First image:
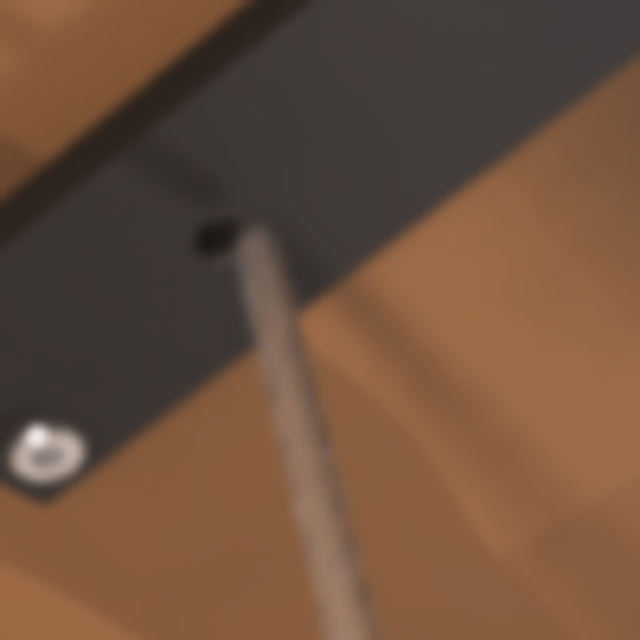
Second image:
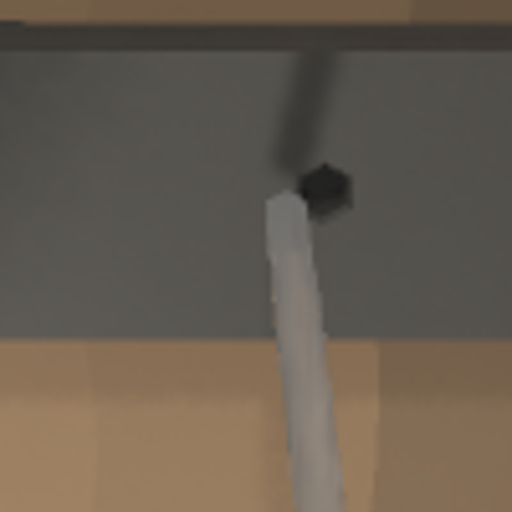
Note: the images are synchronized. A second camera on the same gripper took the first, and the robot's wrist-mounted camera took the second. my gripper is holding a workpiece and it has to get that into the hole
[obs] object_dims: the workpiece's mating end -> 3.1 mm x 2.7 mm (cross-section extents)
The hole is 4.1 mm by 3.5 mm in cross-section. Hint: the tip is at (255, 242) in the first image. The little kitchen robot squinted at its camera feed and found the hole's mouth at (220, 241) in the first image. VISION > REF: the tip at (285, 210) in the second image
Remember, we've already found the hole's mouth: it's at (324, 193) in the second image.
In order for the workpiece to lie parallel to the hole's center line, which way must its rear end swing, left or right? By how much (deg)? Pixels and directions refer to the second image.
0°
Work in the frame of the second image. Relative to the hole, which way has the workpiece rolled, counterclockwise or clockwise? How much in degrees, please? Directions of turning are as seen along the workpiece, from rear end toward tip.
Unclear from this view: probably between 16° clockwise and 14° counterclockwise. A closer look or another angle would help.
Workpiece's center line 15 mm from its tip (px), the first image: (295, 401)
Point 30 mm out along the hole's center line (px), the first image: (292, 584)
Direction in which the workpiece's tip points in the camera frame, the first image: [-0.30, -0.61, 0.73]
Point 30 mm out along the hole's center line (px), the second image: (355, 403)
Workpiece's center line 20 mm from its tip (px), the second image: (301, 343)
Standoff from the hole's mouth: 2.6 mm
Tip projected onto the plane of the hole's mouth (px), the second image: (283, 194)
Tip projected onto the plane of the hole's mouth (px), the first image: (250, 217)
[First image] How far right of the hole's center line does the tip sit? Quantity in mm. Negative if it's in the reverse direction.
2.4
